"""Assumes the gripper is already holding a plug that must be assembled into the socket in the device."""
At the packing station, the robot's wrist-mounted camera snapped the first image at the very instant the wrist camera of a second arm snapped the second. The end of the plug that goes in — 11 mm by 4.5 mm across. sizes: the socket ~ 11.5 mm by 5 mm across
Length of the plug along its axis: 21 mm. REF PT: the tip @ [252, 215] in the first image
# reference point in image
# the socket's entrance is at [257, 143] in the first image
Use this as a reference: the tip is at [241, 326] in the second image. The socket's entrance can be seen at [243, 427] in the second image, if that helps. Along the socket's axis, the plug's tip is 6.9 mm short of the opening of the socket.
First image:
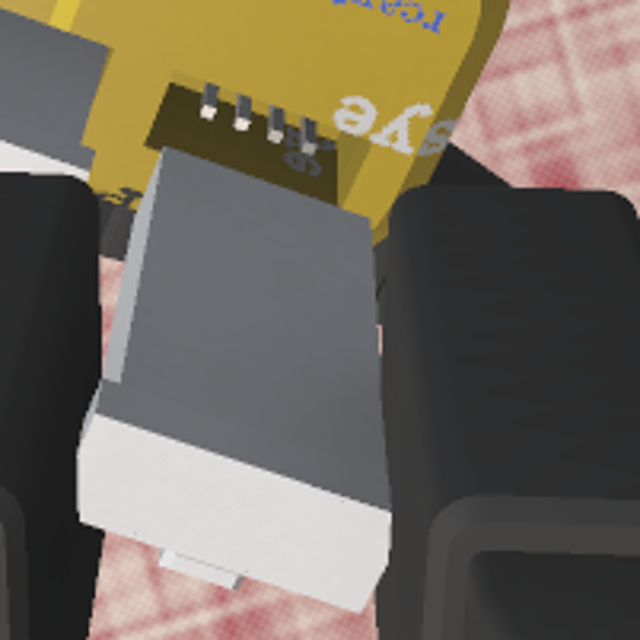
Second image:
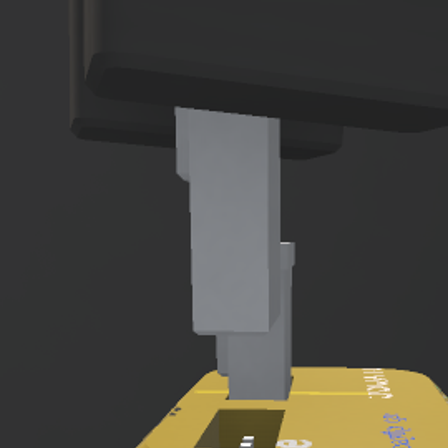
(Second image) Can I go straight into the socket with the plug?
Yes. It's lined up and straight, so push it straight in.
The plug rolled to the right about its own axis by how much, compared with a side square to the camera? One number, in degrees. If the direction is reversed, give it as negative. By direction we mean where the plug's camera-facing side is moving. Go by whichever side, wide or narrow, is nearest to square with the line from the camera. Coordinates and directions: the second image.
-6
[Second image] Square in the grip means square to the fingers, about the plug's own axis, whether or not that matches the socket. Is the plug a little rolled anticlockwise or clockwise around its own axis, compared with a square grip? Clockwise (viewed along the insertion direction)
Clockwise
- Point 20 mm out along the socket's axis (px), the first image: [241, 382]
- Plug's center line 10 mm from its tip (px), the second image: [239, 170]
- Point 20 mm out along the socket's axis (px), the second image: [241, 120]
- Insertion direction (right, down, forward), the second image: [-0.01, 0.98, 0.20]
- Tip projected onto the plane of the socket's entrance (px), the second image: [242, 427]
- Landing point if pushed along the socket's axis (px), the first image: [257, 145]
